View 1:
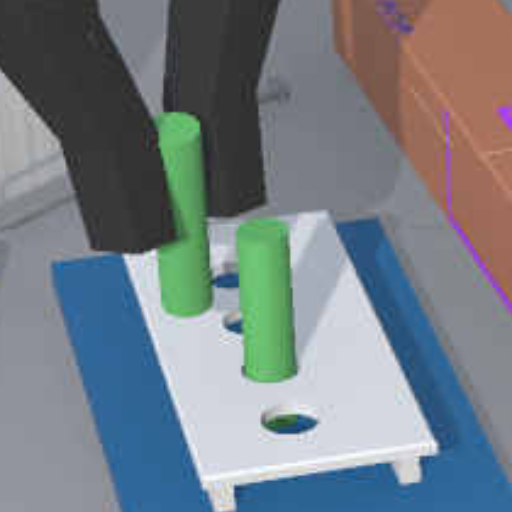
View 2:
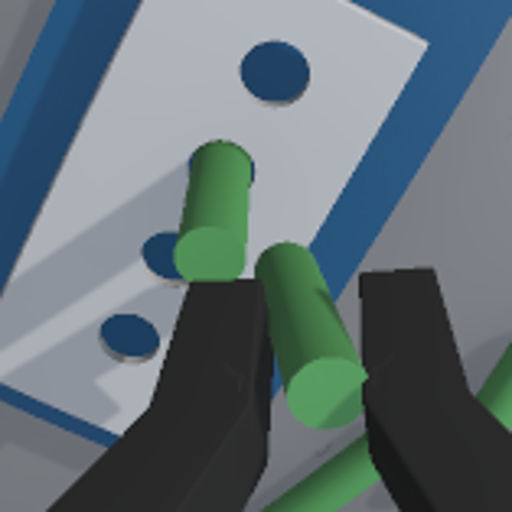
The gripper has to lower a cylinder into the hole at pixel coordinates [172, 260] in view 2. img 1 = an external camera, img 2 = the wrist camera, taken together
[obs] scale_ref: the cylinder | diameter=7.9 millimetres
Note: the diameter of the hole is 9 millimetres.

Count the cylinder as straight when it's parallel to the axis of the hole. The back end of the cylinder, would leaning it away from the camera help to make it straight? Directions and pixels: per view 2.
Yes
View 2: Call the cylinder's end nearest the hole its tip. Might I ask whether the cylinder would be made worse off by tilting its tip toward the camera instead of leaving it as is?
No
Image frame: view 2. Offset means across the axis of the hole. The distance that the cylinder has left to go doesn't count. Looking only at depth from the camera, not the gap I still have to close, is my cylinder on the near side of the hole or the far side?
It's on the near side.
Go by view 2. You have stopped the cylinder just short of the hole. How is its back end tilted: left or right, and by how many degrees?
Right, 5.5°
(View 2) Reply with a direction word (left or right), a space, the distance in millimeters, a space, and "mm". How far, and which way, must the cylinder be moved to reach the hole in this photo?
left 14.7 mm
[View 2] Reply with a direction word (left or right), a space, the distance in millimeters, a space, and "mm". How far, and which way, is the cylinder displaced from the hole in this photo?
right 14.7 mm
